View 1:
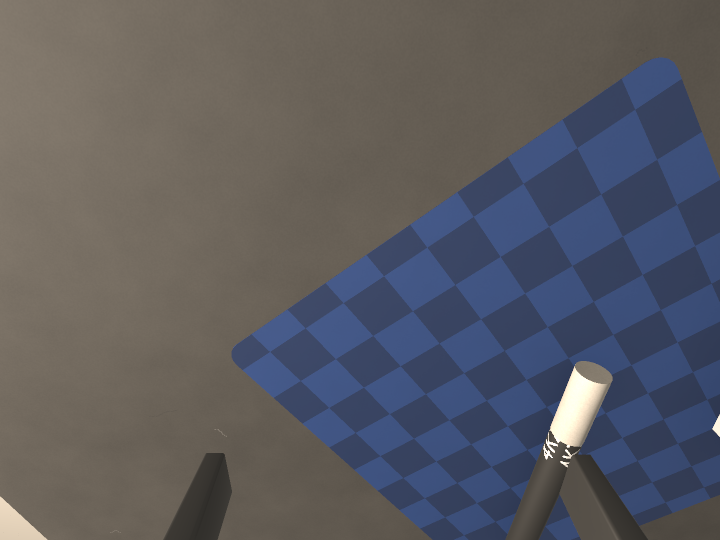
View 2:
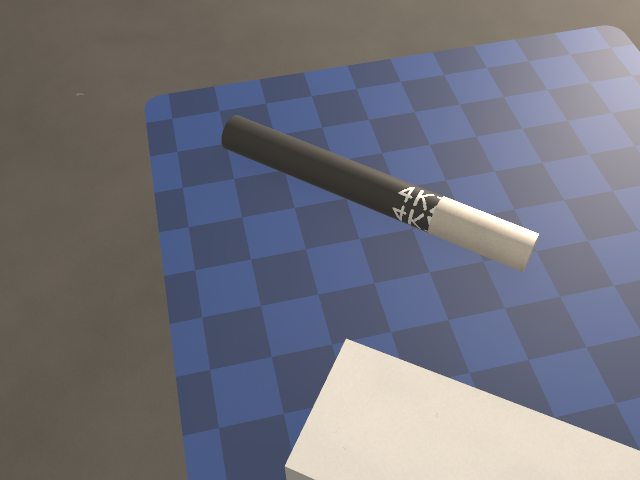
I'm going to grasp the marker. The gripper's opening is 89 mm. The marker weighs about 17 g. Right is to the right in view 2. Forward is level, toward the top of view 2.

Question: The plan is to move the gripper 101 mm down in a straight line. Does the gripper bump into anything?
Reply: Yes.
